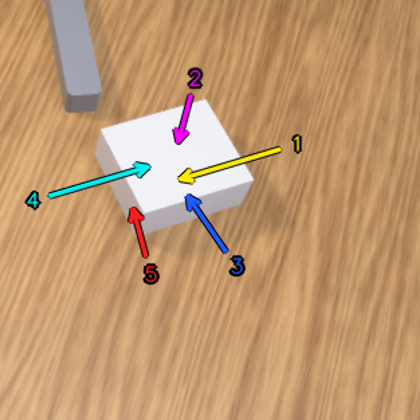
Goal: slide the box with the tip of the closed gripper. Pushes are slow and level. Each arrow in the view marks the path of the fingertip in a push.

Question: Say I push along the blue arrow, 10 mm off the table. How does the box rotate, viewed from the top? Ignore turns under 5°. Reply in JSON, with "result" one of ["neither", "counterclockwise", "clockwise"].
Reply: {"result": "neither"}

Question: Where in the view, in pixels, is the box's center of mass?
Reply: (171, 167)

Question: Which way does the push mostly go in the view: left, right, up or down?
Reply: up
